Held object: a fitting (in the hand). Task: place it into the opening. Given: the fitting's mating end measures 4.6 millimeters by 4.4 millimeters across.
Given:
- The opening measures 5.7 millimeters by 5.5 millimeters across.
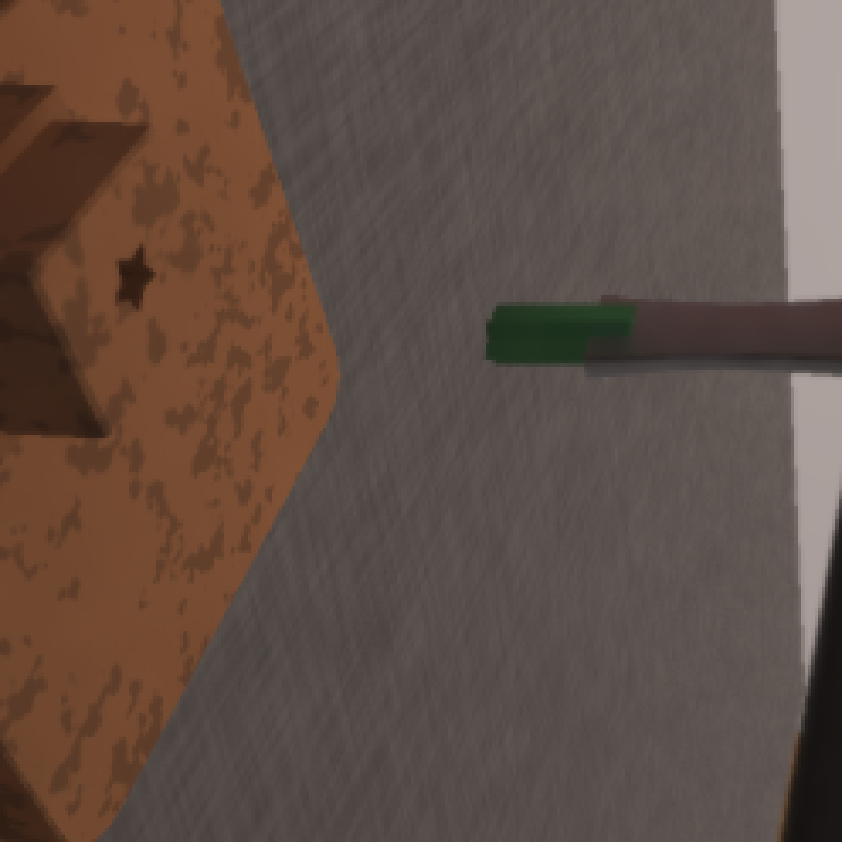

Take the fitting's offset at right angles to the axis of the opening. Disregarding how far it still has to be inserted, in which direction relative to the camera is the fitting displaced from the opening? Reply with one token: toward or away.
toward
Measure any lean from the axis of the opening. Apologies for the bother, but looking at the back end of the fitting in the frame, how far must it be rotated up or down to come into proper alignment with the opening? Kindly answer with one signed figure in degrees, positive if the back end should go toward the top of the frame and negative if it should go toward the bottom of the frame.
-3°
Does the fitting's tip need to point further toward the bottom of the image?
No
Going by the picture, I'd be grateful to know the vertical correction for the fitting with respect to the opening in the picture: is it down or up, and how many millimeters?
Up, 3.1 mm
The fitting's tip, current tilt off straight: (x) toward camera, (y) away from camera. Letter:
x
